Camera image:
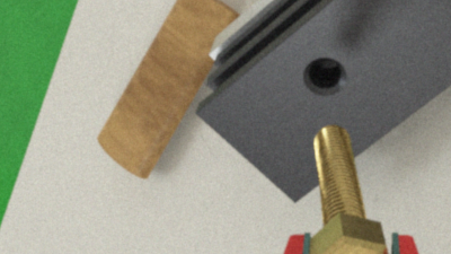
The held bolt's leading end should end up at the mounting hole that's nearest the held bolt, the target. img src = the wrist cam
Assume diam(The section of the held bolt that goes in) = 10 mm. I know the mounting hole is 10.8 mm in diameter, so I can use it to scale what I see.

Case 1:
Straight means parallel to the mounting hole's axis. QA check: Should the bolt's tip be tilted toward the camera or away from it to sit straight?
The tip should be tilted 8° toward the camera.
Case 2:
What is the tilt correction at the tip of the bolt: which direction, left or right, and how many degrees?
Right, 5°
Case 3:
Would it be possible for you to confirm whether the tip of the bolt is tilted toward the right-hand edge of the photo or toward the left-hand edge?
It is tilted toward the left-hand edge.
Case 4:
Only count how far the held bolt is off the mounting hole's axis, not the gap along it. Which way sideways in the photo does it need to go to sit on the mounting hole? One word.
left
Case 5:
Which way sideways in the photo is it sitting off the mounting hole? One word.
right
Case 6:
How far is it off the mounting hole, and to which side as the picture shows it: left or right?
3 mm to the right
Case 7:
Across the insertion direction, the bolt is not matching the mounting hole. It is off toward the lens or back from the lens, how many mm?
Toward the lens, 4 mm.
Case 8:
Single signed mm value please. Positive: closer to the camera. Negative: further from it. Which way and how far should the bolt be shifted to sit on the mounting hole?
-4
